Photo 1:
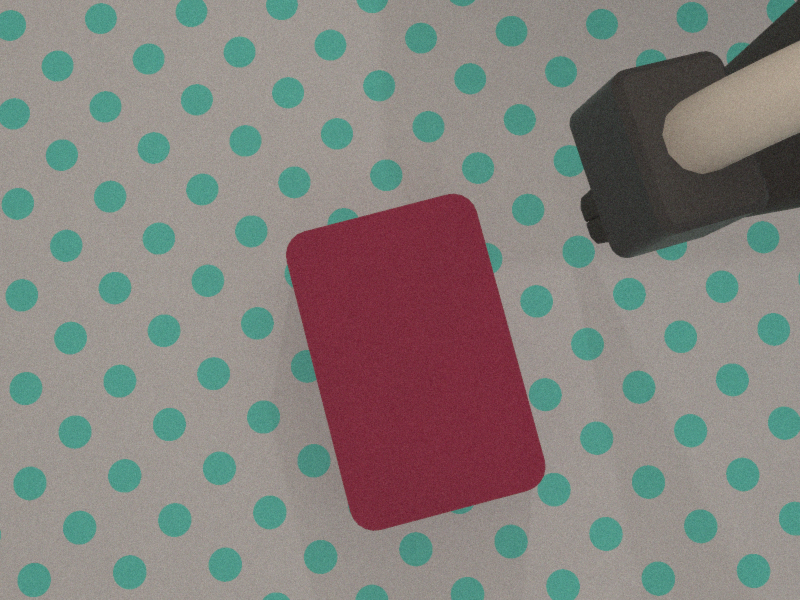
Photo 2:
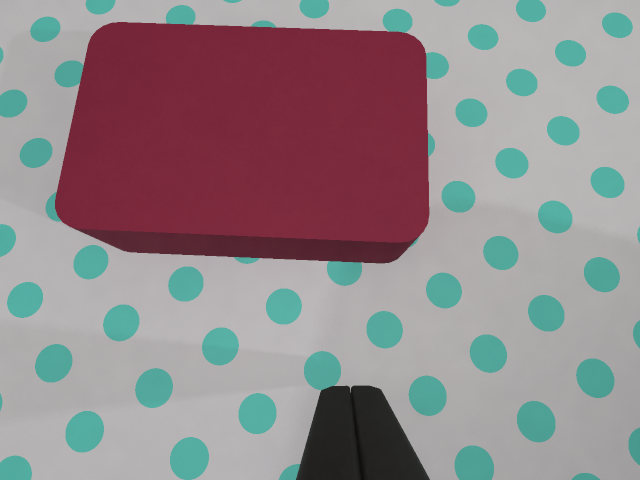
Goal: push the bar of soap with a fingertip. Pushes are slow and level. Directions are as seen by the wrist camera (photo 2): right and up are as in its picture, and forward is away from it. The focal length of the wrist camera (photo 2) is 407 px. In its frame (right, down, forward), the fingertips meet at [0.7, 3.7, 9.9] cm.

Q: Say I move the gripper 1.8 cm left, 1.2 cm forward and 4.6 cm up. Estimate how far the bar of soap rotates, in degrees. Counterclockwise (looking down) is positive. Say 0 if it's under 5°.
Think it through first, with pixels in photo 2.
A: The push goes from [350, 393] to [281, 205].
In photo 2, it goes mostly up.
The center of mass is at [257, 148]. Projected to the push's height, it's at [259, 156].
The push's line passes through the center of mass.
Pushing up, through the center of mass, slides it with almost no turn.
Answer: 0

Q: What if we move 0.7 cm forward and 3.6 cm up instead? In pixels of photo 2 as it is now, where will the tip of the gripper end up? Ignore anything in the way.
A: [348, 245]

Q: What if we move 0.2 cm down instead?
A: [350, 400]
